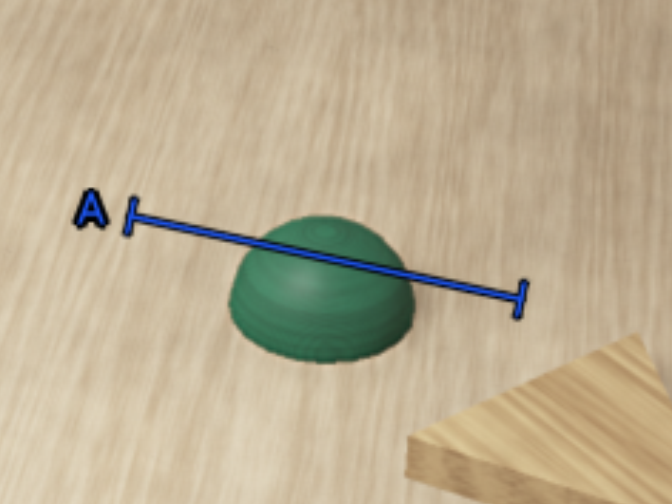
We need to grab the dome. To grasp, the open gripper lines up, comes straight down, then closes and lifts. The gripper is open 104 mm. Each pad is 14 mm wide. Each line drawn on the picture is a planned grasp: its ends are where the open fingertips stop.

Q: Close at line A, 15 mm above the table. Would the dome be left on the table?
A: Yes.
